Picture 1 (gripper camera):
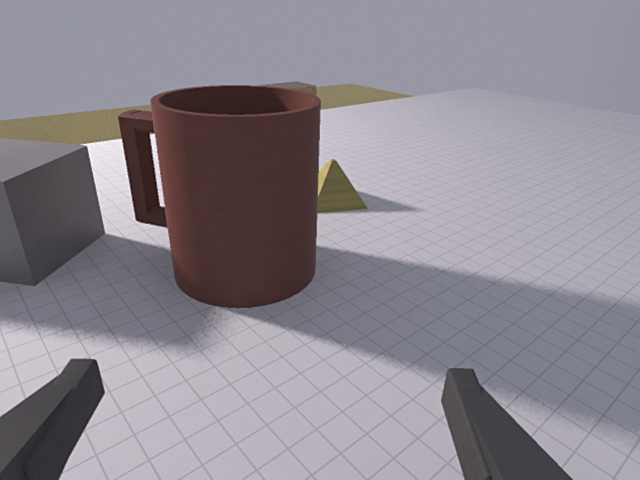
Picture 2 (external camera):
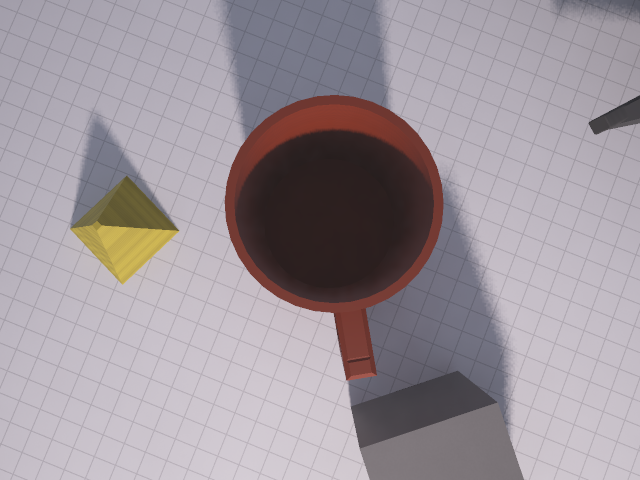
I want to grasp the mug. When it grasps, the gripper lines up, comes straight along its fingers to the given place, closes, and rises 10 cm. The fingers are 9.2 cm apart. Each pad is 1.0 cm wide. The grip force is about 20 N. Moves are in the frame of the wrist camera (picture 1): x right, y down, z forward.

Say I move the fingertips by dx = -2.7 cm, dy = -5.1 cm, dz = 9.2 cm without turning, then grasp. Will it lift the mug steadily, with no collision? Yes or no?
No

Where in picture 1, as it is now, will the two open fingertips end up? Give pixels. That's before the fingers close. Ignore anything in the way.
(138, 209) and (333, 215)

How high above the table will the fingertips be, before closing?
4.6 cm

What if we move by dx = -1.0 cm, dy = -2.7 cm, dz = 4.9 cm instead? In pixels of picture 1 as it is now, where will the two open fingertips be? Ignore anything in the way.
(137, 264) and (381, 271)
